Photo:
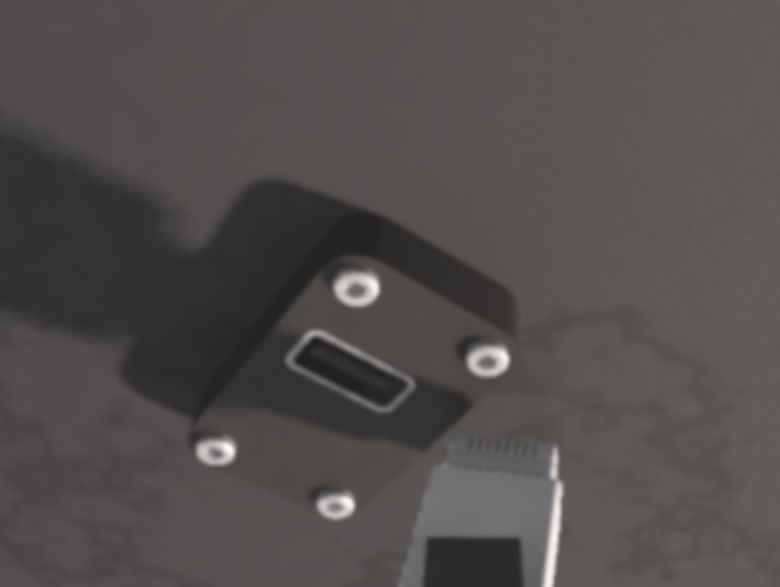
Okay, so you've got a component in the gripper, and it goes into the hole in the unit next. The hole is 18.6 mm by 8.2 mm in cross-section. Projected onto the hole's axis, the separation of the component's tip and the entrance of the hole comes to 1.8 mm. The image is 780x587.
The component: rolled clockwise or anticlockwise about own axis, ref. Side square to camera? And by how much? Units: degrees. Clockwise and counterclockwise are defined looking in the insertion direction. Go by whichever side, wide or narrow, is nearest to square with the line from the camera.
8° anticlockwise
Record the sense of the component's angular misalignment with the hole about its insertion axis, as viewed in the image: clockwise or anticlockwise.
anticlockwise
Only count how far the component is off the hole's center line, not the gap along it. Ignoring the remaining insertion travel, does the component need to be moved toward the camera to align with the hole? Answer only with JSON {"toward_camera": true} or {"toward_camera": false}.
{"toward_camera": true}
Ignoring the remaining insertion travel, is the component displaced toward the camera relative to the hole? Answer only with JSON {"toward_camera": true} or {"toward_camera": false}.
{"toward_camera": false}
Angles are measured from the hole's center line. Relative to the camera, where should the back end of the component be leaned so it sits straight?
Away from the camera
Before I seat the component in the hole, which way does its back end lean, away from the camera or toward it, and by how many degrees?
Toward the camera, by 8 degrees.
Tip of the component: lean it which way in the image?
Left
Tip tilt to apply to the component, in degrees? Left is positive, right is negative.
+8°
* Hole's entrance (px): (351, 372)
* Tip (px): (503, 456)
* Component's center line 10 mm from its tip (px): (495, 495)
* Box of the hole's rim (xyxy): [289, 332, 412, 410]
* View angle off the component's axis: 41°
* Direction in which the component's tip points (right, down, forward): [0.16, -0.52, 0.84]
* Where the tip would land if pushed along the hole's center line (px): (503, 448)
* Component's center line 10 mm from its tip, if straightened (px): (503, 502)
